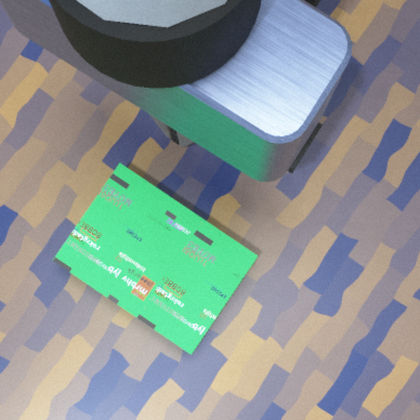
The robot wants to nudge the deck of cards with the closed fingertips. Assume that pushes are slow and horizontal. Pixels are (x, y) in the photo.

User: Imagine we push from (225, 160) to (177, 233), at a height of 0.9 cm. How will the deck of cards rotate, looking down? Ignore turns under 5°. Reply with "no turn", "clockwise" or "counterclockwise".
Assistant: no turn

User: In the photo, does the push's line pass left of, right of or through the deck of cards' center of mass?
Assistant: Through it

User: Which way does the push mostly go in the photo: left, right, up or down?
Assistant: down
